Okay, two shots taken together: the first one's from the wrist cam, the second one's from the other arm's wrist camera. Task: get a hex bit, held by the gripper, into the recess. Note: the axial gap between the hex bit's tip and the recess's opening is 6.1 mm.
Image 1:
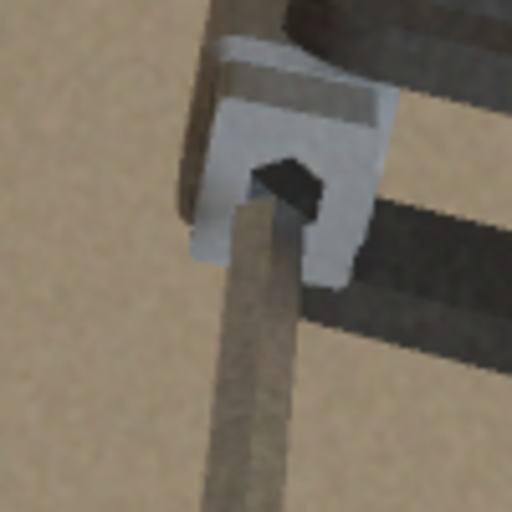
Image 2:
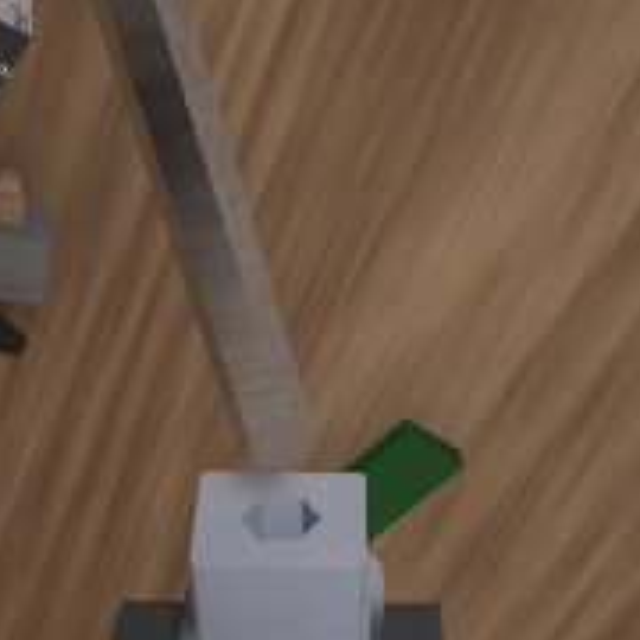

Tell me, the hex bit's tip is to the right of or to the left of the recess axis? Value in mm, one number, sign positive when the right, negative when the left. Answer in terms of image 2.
0.1
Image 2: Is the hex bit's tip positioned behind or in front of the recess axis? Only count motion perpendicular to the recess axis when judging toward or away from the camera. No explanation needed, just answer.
behind
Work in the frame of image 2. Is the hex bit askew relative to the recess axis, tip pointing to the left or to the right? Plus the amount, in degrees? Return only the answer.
13° right
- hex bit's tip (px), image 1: (268,224)
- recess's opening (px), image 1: (284,195)
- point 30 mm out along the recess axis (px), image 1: (278,374)
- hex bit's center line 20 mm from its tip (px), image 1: (251,400)
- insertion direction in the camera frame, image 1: [-0.01, -0.54, 0.84]
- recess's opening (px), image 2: (280,518)
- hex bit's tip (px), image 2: (279,446)
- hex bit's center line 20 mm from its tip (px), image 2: (207,220)
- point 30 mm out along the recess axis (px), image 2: (270,169)
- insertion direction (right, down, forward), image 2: [-0.01, 0.78, 0.63]
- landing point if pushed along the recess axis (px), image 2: (281,509)
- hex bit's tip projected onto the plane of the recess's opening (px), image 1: (269,192)
